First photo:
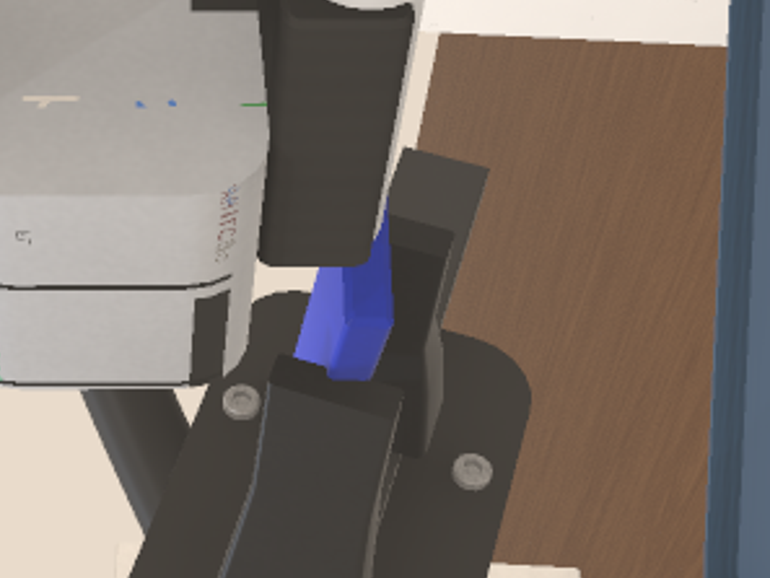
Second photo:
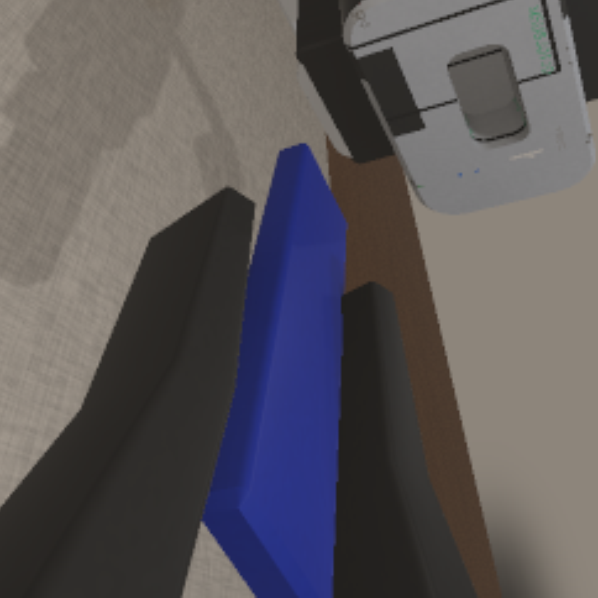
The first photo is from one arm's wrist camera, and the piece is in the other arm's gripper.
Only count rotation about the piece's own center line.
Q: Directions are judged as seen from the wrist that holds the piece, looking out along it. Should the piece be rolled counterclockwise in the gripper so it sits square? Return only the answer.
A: yes
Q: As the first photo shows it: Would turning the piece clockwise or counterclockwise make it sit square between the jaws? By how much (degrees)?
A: clockwise, 20°
